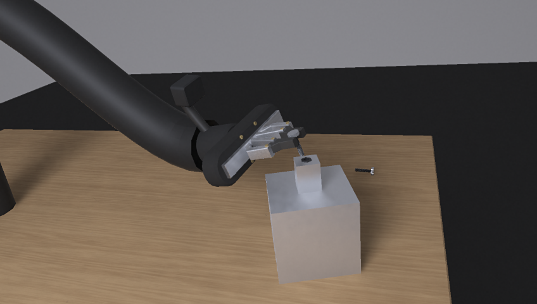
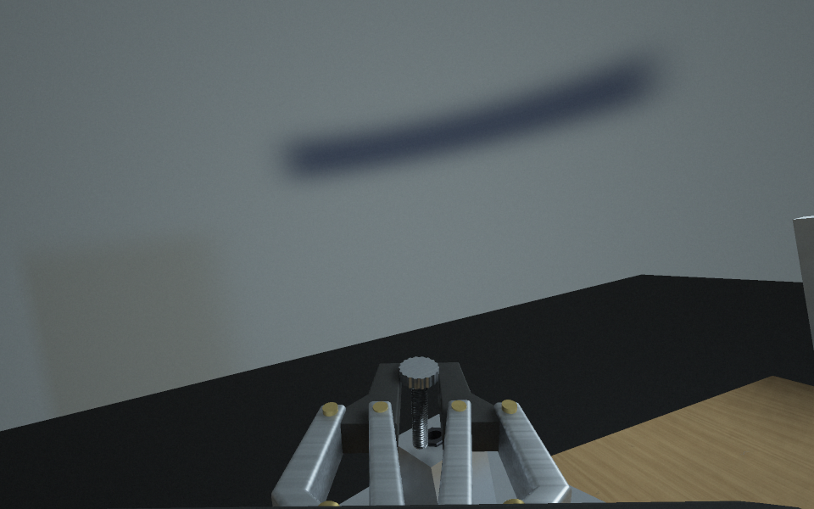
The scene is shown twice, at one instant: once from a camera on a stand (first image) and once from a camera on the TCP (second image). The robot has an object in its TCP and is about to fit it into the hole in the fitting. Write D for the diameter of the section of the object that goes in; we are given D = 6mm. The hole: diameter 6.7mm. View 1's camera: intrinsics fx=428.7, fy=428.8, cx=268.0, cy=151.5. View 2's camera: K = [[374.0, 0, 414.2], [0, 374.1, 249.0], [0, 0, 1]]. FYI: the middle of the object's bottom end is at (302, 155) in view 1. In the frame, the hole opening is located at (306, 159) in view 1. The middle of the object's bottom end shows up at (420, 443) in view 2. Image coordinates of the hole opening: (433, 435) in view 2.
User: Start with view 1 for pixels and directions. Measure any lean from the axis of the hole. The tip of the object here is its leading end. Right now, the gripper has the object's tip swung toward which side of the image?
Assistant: Right

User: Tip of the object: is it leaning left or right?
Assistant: Right.

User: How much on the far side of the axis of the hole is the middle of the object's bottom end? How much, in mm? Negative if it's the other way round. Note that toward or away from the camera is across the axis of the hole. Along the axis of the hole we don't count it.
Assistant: 8.5

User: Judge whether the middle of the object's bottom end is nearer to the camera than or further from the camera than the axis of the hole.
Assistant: further

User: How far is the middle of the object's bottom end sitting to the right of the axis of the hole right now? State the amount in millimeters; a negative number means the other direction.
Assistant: -4.5

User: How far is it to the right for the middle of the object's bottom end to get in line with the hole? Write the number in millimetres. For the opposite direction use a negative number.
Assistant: 4.5
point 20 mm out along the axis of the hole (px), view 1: (305, 144)
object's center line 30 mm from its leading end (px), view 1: (293, 134)
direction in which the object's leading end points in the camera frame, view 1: [0.38, 0.84, 0.40]
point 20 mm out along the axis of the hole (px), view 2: (424, 386)
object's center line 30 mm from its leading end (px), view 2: (419, 373)
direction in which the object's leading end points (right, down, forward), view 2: [0.02, 0.97, 0.25]
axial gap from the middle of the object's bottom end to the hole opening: 1.8 mm
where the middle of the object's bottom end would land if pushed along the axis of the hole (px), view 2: (421, 448)
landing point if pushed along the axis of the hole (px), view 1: (302, 156)

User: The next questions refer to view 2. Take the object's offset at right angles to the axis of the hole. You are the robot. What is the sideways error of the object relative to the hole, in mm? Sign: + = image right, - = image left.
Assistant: -5.9 mm

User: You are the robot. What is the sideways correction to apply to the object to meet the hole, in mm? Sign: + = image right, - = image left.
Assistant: +5.9 mm
